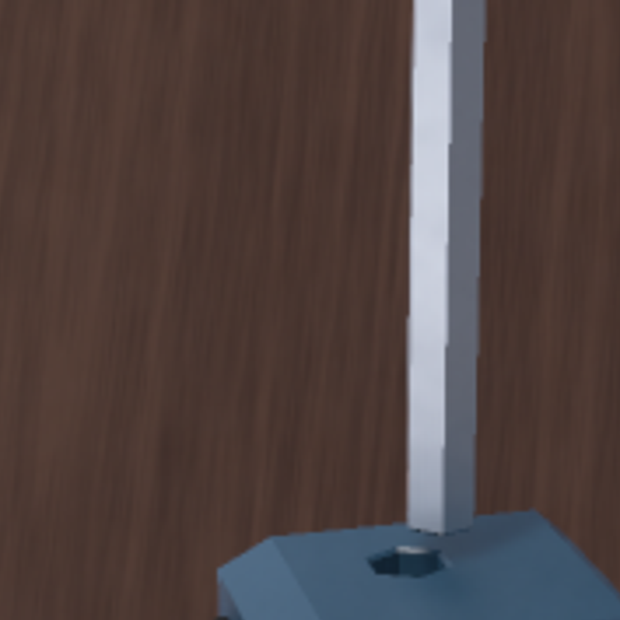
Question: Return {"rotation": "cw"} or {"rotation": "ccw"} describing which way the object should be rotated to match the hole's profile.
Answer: {"rotation": "ccw"}
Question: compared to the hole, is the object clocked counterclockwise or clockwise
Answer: clockwise
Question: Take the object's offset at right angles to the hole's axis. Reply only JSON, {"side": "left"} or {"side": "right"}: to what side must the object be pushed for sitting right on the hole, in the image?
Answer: {"side": "left"}
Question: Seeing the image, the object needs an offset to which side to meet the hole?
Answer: The left
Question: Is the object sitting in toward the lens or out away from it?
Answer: out
